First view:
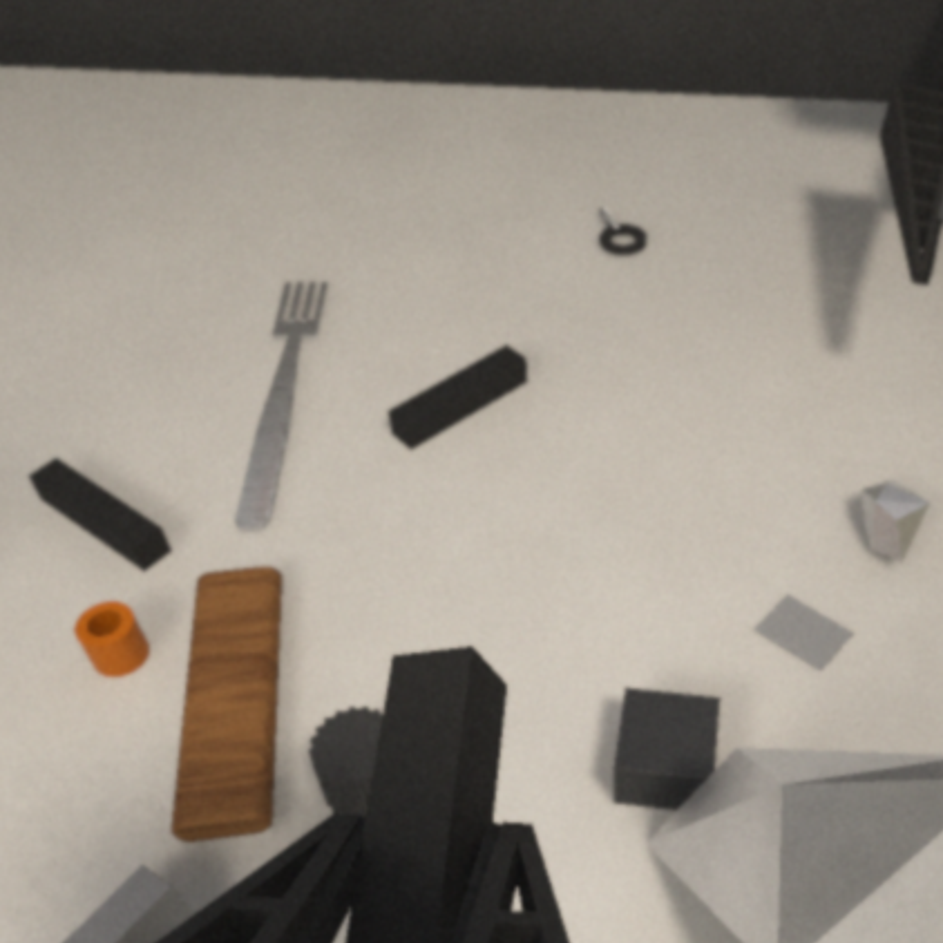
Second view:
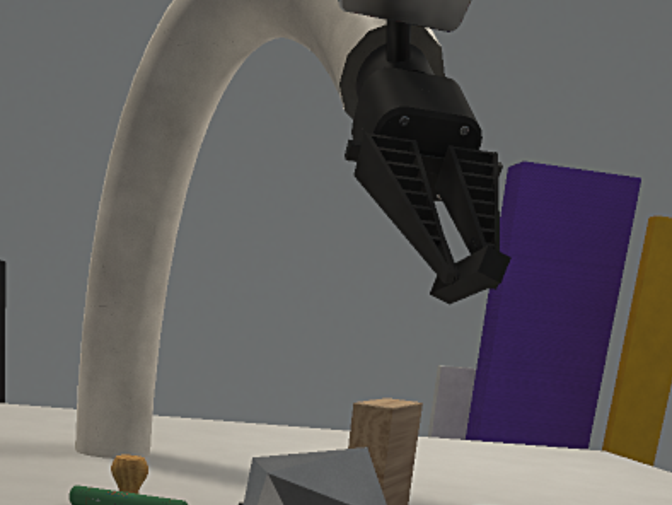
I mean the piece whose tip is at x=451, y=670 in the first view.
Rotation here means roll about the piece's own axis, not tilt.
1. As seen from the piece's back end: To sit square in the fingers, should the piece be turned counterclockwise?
No

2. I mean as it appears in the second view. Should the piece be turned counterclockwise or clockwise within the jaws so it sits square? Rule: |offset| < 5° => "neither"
Counterclockwise

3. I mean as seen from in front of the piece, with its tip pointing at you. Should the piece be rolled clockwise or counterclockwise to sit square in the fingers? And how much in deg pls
18.6° counterclockwise
